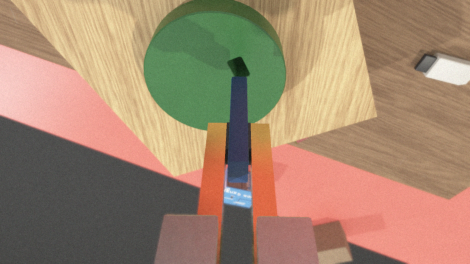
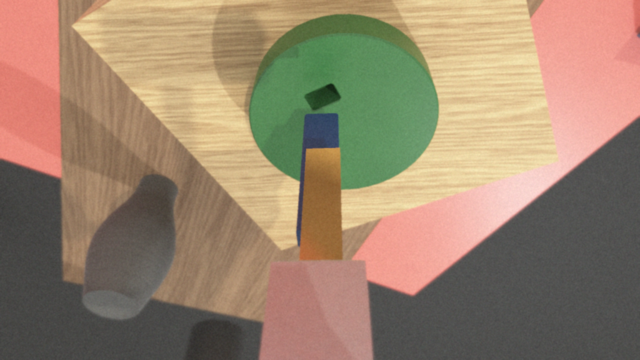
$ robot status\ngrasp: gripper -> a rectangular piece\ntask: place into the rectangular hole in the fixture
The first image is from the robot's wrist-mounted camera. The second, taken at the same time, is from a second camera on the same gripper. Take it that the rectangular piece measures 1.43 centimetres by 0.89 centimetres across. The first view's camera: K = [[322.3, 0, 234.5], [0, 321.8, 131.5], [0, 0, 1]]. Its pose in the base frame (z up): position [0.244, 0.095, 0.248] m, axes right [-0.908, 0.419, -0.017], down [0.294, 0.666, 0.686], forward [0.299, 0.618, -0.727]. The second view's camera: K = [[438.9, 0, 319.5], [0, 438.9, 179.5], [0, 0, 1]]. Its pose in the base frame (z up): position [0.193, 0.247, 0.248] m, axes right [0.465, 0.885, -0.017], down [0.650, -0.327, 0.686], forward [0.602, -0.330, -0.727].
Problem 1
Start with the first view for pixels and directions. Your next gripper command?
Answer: Twist the rectangular piece 25° anticlockwise, as seen from its tail end. Then slide it straight in.

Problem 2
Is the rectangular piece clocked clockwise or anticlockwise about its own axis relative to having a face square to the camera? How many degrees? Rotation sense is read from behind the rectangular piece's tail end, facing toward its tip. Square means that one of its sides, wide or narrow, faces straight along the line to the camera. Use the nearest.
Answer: 0°
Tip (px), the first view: (239, 87)
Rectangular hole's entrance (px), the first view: (238, 68)
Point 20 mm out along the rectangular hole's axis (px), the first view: (238, 87)
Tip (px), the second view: (321, 122)
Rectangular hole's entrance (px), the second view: (322, 97)
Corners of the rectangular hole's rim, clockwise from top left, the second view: (302, 96), (332, 82), (341, 99), (312, 111)
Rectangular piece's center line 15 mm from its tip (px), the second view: (321, 144)
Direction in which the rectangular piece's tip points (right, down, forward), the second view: [0.02, -0.69, 0.73]
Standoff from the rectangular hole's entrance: 19.5 mm
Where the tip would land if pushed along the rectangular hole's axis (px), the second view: (322, 97)
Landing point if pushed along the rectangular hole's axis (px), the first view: (239, 68)
